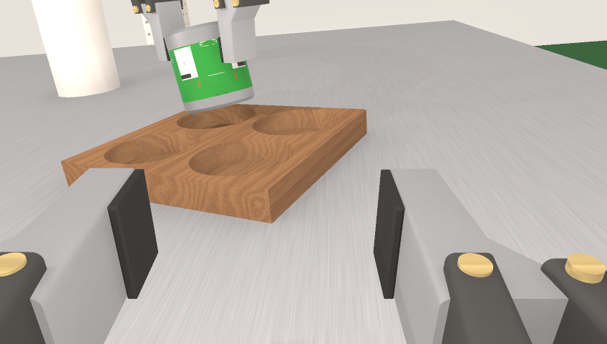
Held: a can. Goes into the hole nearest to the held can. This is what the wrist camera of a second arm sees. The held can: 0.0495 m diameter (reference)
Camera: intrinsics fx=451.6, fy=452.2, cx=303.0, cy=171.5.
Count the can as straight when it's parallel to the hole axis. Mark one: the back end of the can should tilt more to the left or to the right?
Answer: right

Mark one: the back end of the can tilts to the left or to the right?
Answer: left

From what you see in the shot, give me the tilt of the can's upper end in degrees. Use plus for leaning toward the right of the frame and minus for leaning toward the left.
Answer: -6°

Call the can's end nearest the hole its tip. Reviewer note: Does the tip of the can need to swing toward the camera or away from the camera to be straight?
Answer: The tip needs to swing 9° away from the camera.

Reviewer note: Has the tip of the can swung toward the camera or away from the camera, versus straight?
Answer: The tip has swung 9° toward the camera.

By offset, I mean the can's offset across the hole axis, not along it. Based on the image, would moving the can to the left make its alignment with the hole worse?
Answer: No
